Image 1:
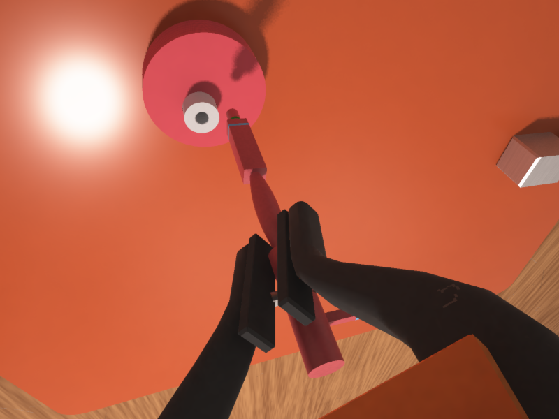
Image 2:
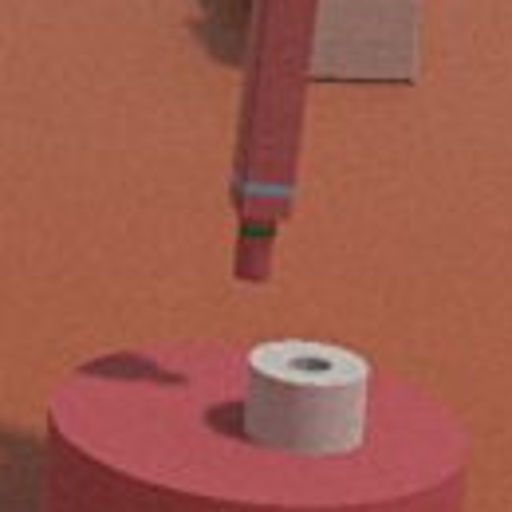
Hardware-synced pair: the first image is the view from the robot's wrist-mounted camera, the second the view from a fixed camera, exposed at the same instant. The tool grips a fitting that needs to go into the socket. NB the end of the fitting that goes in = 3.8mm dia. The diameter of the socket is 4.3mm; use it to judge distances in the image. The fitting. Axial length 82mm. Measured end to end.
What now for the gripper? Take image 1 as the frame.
Tilt the fitting's rear end 3 deg toward the viewer, pivoting on its leading end. Shift the fitting 9.7 mm to the left and 2.3 mm away from the viewer. Then guide it straight in.
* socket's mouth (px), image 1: [202, 118]
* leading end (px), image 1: [231, 113]
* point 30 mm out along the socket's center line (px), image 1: [214, 174]
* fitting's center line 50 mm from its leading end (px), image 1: [275, 232]
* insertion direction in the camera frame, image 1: [-0.26, -0.68, 0.68]
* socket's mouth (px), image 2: [308, 362]
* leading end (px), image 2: [251, 277]
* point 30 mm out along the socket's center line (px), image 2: [332, 67]
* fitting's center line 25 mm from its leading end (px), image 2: [281, 35]
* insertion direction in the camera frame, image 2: [-0.02, 0.97, 0.24]
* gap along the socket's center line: 5.5 mm
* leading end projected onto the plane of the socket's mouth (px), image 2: [247, 328]
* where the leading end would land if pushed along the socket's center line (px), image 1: [229, 104]
